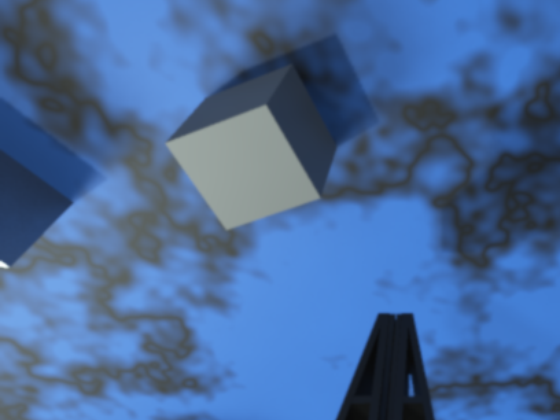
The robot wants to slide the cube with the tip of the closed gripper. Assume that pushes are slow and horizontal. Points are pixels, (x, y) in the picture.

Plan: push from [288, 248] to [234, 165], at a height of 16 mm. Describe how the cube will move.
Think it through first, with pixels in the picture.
In the picture, it goes mostly up.
The center of mass is at [260, 145]. Projected to the push's height, it's at [256, 151].
The push's line passes left of the center of mass.
Pushing up, left of the center of mass, turns it clockwise.
Answer: It slides, and turns clockwise by about 30° (seen from above).
